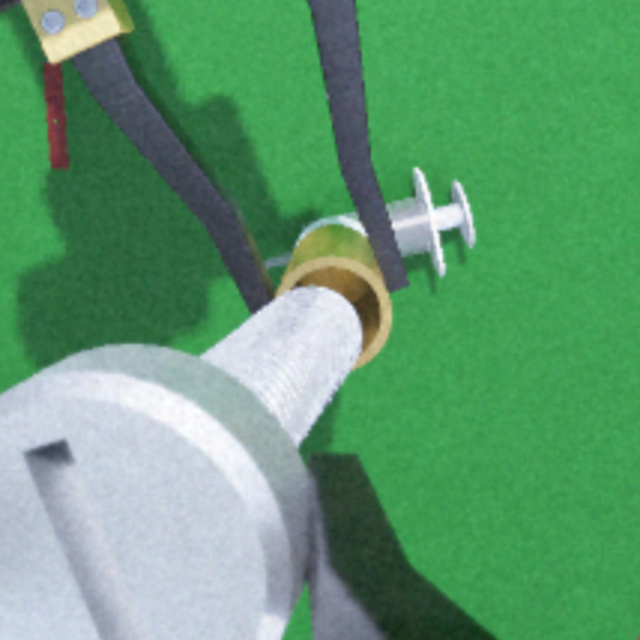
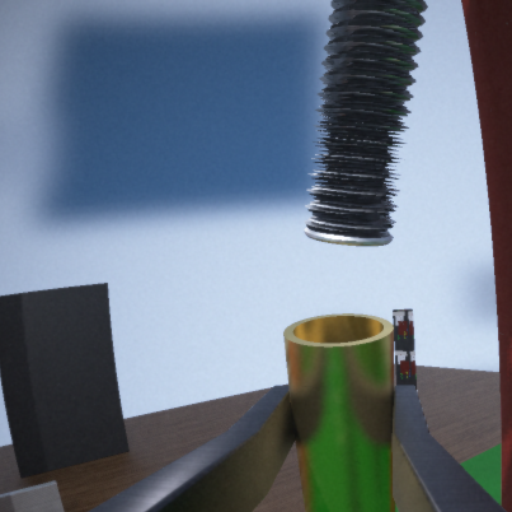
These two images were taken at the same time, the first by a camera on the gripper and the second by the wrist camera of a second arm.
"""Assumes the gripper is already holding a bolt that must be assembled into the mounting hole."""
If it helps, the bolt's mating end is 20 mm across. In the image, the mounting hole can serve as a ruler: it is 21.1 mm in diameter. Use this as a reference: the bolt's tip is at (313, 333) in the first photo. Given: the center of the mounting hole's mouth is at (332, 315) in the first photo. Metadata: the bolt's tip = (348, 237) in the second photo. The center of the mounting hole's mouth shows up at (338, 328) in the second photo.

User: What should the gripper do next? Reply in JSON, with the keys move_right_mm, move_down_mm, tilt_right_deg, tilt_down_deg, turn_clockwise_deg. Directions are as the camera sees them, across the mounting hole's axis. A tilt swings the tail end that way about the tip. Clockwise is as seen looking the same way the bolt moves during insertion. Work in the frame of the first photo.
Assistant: {"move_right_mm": 3.4, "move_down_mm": -0.1, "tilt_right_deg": 8, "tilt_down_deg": 0, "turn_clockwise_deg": 0}
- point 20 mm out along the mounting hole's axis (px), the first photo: (331, 332)
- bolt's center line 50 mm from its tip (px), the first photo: (256, 395)
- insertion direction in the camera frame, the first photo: [0.11, -0.30, 0.95]
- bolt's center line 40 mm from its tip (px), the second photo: (371, 56)
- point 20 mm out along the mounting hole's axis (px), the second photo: (334, 242)
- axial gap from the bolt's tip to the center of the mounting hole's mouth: 21 mm
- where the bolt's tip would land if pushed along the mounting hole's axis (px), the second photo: (351, 329)
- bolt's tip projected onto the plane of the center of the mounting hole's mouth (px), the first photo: (316, 315)
